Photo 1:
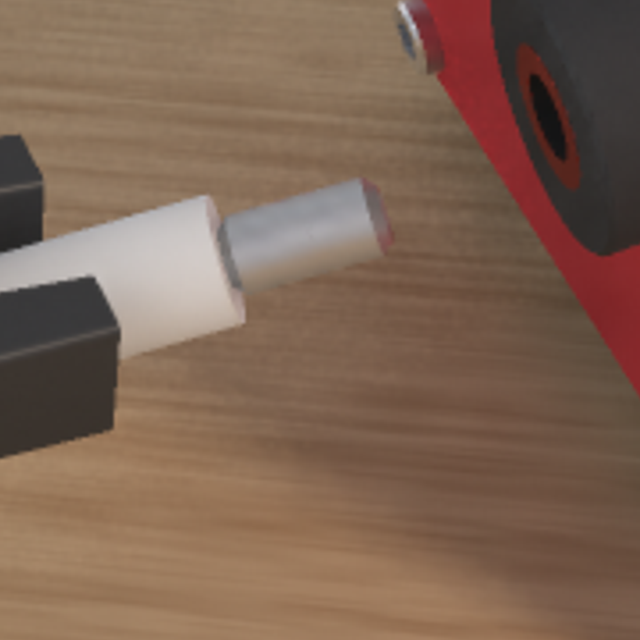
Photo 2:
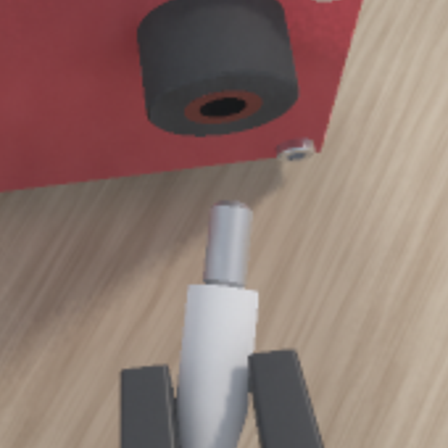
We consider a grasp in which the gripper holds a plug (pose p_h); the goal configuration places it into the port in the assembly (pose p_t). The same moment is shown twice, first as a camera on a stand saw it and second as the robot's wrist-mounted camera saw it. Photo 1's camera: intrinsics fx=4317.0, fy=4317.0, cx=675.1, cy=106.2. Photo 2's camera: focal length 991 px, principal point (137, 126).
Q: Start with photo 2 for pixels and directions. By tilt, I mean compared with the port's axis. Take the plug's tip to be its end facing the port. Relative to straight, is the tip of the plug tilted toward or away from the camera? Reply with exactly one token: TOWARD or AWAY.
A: TOWARD
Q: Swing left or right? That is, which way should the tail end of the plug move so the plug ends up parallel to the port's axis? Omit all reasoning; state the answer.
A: Right
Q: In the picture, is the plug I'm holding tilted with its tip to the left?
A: No
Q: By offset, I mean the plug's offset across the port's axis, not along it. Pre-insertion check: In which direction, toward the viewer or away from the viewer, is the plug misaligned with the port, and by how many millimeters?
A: Away from the viewer, 3.6 mm
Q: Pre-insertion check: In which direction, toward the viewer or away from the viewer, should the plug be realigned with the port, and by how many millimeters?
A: Toward the viewer, 3.6 mm
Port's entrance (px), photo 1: (548, 116)
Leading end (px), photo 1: (385, 212)
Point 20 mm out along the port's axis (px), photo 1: (267, 219)
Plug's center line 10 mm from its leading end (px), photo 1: (239, 254)
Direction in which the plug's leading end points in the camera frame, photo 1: [0.96, -0.28, 0.00]
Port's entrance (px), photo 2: (223, 107)
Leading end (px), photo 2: (232, 203)
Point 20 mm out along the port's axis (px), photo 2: (245, 255)
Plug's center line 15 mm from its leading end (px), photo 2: (220, 321)
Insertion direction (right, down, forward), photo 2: [-0.11, -0.92, 0.39]
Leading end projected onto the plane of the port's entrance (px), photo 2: (219, 118)
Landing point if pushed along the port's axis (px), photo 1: (550, 151)
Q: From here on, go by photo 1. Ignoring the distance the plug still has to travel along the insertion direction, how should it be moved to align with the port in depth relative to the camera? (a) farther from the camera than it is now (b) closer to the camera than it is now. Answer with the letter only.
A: b
